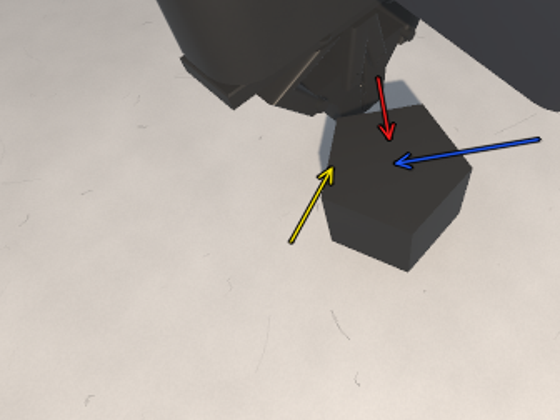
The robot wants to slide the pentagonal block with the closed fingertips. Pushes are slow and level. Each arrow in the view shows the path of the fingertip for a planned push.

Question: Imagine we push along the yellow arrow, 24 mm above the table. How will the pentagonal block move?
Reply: It slides, and turns clockwise by about 40° (seen from above).

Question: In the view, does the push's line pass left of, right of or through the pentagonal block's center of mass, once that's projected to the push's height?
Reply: Left of it

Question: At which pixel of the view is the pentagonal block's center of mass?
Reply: [392, 186]

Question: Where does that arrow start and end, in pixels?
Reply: From [291, 241] to [331, 168]
